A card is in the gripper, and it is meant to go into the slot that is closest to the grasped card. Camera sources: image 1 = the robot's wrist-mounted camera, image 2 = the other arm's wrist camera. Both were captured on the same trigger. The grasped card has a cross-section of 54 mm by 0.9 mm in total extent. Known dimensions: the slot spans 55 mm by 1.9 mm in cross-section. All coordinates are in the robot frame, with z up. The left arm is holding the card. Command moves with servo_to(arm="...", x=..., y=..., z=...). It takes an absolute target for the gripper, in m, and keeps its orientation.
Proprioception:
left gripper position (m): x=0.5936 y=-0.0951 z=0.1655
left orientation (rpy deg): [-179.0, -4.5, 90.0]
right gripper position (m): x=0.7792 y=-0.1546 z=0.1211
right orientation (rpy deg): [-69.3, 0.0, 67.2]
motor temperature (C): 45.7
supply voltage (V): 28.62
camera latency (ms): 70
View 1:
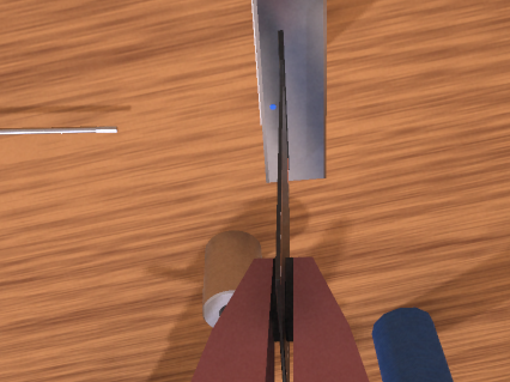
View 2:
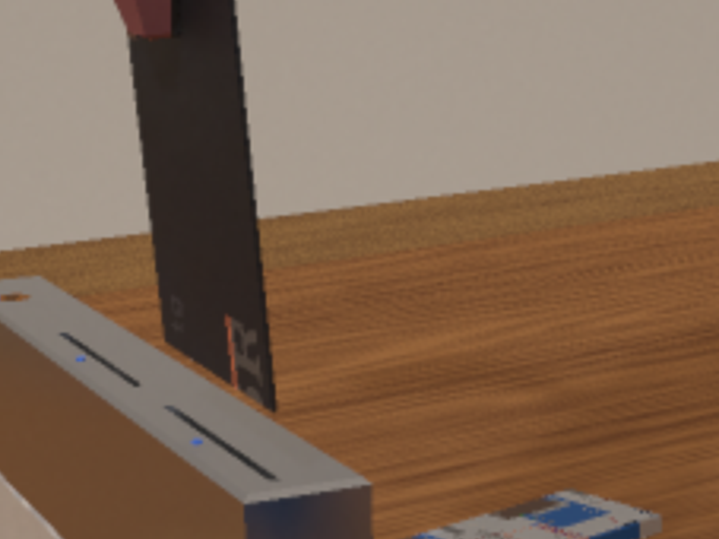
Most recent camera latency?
70 ms

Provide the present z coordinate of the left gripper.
0.1655
